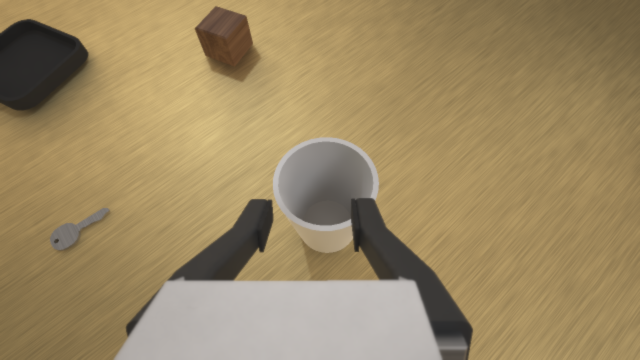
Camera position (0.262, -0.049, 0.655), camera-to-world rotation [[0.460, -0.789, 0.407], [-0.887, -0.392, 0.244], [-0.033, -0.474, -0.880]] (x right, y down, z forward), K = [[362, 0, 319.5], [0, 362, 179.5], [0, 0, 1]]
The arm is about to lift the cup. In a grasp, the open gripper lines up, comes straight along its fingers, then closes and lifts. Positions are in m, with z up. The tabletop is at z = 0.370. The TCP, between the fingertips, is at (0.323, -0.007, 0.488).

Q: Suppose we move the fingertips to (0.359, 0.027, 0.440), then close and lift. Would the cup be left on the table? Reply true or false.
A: false

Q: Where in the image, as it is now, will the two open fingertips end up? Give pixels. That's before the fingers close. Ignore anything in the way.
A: (267, 173) and (324, 173)

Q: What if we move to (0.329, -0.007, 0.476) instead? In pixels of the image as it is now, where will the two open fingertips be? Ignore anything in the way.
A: (282, 209) and (354, 209)

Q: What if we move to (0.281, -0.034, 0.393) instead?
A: (297, 335) and (355, 335)

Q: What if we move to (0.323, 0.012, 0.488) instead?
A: (241, 194) and (316, 193)

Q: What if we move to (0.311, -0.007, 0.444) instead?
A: (273, 256) and (339, 255)

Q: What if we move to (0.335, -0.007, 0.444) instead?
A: (293, 222) and (356, 221)

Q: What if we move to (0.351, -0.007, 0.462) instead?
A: (303, 189) and (368, 188)

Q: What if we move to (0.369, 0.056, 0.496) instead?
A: (219, 93) and (286, 92)

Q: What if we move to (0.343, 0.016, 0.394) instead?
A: (279, 225) and (329, 224)
